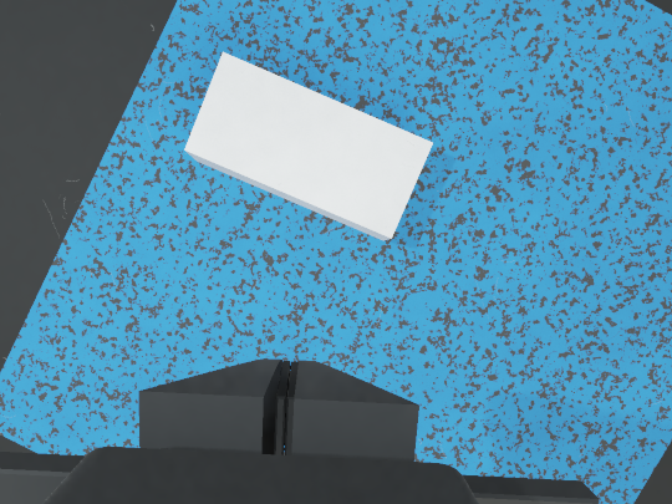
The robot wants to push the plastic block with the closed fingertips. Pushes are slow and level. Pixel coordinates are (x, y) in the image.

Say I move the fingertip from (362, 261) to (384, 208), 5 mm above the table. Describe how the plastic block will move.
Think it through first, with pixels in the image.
In the image, it goes mostly up.
The center of mass is at (308, 152).
The push's line passes right of the center of mass.
Pushing up, right of the center of mass, turns it counterclockwise.
Answer: It slides, and turns counterclockwise by about 20° (seen from above).
